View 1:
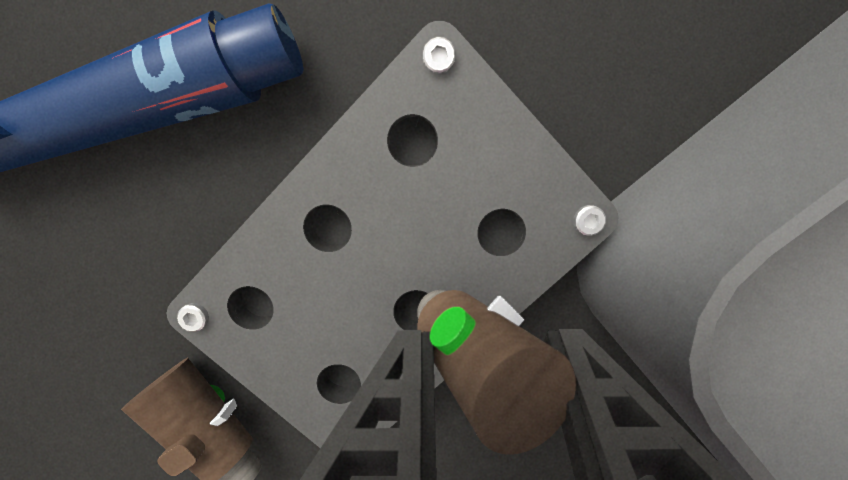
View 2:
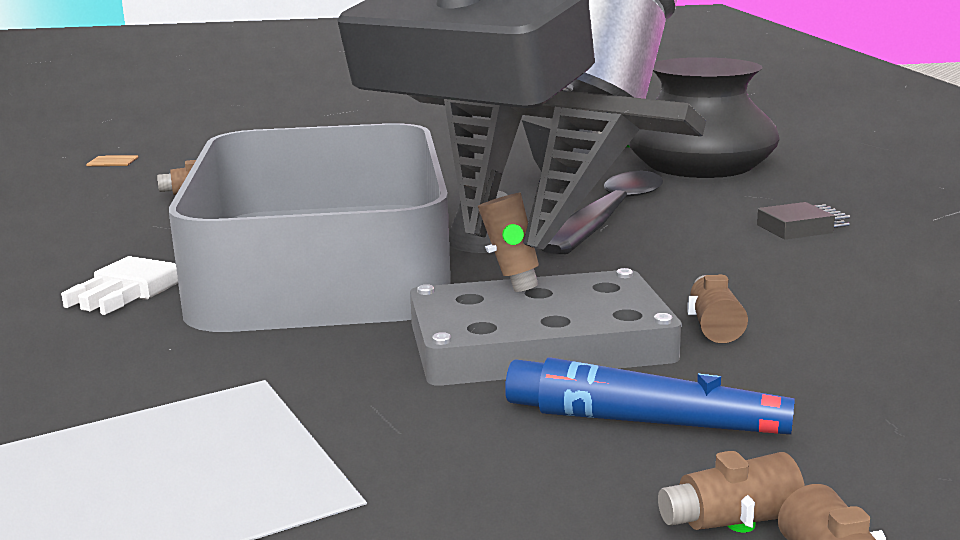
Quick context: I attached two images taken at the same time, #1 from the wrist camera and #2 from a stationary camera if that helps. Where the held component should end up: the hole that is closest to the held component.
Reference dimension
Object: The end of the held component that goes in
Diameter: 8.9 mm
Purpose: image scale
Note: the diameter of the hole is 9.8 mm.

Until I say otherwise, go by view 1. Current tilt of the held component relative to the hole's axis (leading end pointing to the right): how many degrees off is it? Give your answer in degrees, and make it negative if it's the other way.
-19.9
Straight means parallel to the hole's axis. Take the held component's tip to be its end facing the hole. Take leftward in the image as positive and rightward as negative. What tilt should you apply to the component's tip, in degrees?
-19.9°
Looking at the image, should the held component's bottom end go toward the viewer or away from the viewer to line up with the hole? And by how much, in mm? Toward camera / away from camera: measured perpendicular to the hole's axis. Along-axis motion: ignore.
Away, 1.3 mm
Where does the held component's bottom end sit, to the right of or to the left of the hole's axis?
Right
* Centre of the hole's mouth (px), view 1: (416, 312)
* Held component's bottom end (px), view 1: (436, 309)
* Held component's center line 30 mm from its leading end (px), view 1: (516, 391)
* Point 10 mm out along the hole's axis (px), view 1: (415, 333)
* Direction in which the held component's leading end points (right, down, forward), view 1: [-0.34, -0.21, 0.92]
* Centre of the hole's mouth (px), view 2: (538, 293)
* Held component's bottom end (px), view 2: (526, 287)
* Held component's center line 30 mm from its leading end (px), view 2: (501, 206)
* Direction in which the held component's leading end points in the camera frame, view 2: [0.30, 0.94, 0.14]
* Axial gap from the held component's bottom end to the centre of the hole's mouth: 1.6 mm
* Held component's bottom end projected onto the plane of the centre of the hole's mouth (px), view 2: (526, 292)
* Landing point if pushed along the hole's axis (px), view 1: (436, 306)
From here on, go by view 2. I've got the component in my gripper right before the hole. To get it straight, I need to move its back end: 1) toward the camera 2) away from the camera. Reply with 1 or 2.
1
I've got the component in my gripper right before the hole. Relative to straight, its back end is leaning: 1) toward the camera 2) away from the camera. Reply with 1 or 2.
2
